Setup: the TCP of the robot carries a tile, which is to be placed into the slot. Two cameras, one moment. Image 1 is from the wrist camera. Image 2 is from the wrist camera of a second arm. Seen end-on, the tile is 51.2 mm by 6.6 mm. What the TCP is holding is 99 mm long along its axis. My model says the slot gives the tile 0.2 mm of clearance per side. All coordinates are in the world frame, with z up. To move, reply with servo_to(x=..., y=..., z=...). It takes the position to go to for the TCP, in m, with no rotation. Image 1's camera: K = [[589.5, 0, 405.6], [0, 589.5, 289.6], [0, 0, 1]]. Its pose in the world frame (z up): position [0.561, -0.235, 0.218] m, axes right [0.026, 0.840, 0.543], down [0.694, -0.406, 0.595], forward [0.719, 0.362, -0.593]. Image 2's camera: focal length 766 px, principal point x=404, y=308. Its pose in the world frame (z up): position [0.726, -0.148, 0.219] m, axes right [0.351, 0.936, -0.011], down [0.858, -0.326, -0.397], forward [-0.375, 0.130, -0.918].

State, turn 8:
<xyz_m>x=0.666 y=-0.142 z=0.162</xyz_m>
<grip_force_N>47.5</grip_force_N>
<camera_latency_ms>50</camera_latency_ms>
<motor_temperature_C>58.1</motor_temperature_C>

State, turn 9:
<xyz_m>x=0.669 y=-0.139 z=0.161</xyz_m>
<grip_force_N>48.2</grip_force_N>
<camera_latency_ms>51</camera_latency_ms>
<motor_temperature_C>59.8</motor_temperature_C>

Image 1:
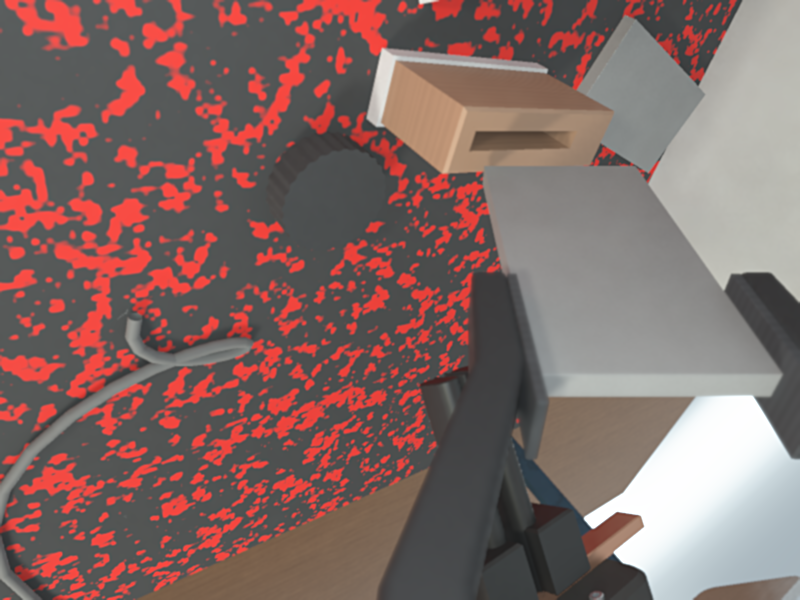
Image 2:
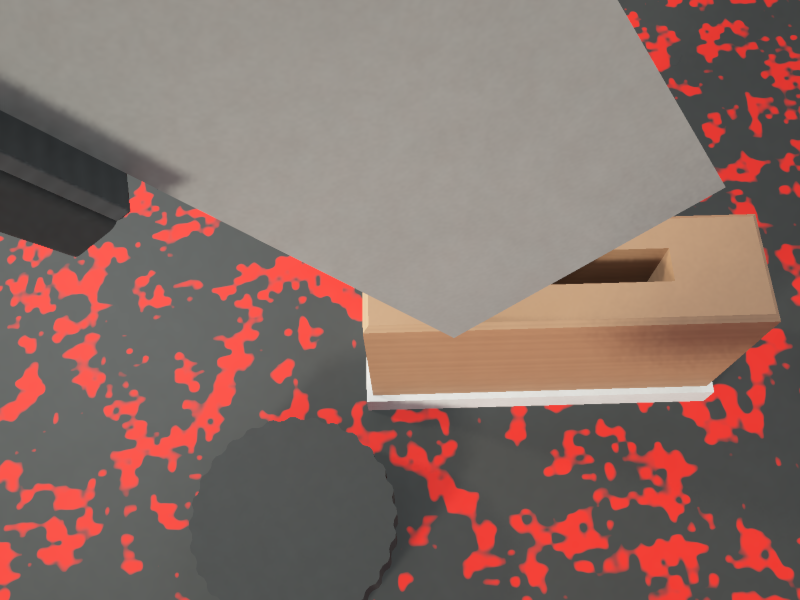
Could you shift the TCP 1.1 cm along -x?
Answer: servo_to(x=0.658, y=-0.139, z=0.161)
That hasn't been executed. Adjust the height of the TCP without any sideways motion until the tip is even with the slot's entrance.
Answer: servo_to(x=0.669, y=-0.139, z=0.145)
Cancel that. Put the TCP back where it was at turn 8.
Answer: servo_to(x=0.666, y=-0.142, z=0.162)
